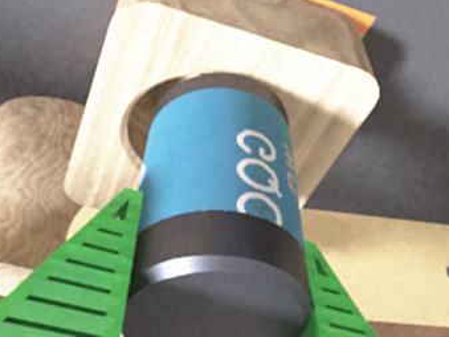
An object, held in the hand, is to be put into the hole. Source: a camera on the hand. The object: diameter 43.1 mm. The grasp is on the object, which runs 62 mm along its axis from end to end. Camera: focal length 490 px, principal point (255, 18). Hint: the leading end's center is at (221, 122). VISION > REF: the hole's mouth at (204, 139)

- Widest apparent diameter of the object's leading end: 121 px
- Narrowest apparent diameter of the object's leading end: 91 px
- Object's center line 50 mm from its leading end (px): (215, 270)
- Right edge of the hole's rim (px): (282, 143)
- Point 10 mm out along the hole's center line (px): (202, 162)
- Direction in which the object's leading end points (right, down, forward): [-0.03, -0.51, 0.86]
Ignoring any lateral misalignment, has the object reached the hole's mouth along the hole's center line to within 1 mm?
Yes
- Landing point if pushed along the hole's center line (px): (221, 120)
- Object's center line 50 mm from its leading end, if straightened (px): (212, 274)
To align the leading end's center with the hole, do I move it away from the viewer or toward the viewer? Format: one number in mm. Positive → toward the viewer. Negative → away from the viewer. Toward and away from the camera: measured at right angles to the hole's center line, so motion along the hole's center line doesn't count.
-9.0
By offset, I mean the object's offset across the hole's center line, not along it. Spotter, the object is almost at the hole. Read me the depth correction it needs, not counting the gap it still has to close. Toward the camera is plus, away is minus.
-9.0 mm
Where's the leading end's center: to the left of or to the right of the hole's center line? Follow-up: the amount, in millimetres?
Right, 4.9 mm
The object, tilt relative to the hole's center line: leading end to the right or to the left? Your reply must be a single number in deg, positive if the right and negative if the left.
-1
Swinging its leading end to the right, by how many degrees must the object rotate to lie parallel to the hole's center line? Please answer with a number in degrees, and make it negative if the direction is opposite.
1
